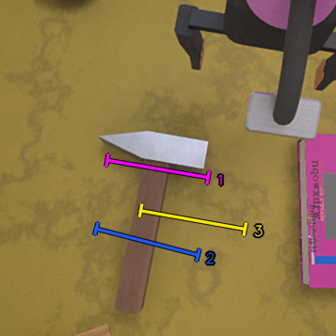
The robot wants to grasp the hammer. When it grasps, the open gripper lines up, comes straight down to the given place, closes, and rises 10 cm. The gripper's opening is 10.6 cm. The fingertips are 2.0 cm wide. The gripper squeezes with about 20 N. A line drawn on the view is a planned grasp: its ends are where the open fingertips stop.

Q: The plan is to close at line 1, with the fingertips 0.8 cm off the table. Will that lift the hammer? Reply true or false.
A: true
